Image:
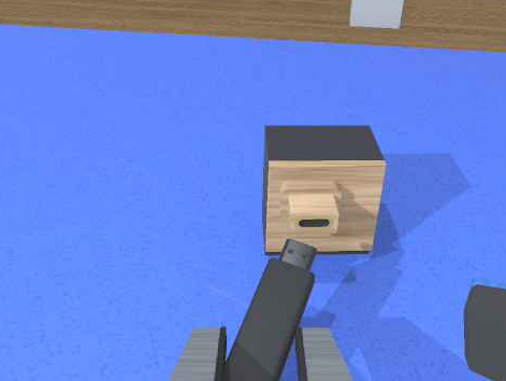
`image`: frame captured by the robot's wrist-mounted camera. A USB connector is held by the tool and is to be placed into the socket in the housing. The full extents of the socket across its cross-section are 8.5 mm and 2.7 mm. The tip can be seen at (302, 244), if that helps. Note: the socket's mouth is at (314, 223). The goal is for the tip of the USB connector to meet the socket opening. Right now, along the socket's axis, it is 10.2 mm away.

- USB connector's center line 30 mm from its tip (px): (256, 361)
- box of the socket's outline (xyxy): [298, 219, 329, 227]
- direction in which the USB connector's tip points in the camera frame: [0.38, -0.75, 0.54]
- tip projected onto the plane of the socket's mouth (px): (297, 218)
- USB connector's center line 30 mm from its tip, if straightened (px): (318, 345)

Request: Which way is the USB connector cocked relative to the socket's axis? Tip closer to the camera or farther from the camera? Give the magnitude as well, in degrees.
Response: closer, 20°

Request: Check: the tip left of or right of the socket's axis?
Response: left

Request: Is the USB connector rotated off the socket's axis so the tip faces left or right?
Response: right

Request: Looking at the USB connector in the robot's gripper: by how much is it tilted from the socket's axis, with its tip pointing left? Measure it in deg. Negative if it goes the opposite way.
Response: -29

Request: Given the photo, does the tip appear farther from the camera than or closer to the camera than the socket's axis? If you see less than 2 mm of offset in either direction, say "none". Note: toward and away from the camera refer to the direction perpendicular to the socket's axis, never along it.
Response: closer

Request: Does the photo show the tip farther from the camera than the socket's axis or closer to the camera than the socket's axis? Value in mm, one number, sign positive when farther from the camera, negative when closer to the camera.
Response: -3
